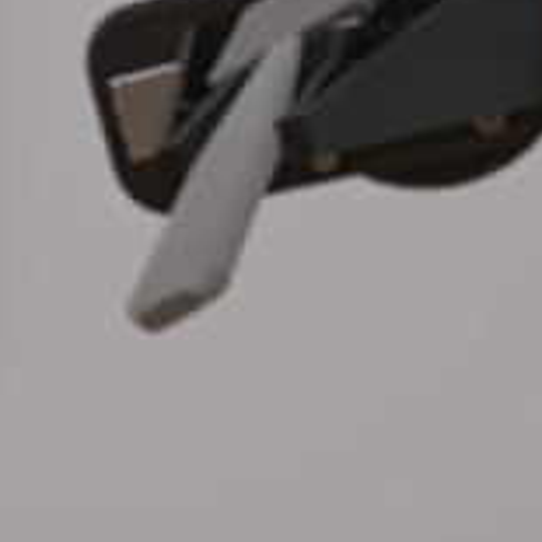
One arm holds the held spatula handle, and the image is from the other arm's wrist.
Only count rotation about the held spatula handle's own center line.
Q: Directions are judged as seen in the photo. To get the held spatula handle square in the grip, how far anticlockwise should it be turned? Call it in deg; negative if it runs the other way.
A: -15.7

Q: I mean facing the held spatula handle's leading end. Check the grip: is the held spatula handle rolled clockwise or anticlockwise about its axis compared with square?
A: anticlockwise

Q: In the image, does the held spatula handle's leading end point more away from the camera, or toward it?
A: toward

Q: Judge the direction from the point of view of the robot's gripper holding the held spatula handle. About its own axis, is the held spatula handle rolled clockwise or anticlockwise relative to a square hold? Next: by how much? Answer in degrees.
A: clockwise, 15.7 degrees
